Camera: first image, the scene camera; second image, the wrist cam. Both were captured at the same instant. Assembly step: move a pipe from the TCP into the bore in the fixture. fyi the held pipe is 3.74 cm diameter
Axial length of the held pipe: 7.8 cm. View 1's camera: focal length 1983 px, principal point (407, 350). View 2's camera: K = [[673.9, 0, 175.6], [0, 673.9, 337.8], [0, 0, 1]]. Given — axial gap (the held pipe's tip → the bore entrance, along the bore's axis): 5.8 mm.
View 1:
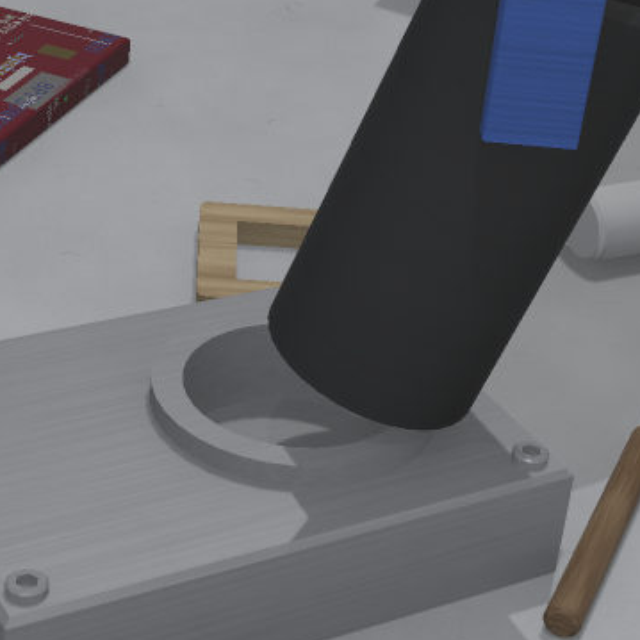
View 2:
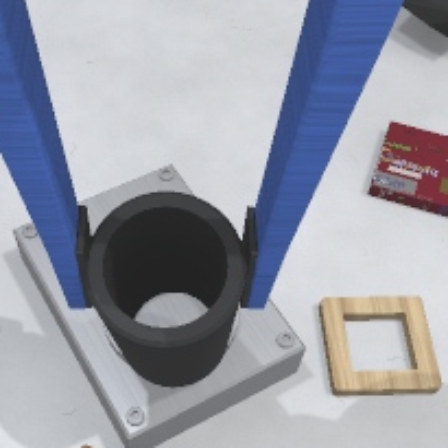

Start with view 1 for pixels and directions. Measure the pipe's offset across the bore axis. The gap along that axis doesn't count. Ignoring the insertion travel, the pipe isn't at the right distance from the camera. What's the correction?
Bring it closer to the camera.
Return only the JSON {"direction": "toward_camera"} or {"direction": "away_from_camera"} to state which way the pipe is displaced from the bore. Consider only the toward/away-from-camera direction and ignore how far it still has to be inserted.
{"direction": "away_from_camera"}
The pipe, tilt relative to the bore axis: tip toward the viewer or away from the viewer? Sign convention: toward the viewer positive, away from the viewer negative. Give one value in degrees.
-1
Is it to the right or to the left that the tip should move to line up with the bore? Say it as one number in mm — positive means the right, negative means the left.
-11.9
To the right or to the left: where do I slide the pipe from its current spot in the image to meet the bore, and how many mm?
To the left, 11.9 mm
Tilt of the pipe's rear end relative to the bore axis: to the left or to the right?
right
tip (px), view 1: (371, 355)
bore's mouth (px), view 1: (296, 382)
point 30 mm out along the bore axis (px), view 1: (313, 225)
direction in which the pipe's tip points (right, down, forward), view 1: [-0.41, 0.76, 0.49]
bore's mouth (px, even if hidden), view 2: (170, 311)
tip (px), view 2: (173, 333)
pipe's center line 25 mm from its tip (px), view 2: (171, 316)
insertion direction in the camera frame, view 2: [-0.01, 0.48, 0.88]
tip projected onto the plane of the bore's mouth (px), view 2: (173, 341)
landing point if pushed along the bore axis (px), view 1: (367, 384)
